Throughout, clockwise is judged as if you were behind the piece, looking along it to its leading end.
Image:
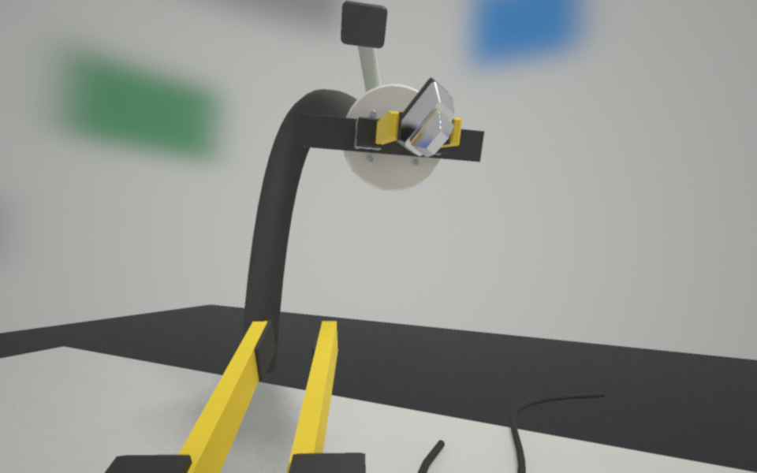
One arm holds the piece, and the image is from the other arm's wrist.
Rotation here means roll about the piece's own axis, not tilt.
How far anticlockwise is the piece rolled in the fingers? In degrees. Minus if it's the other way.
+31
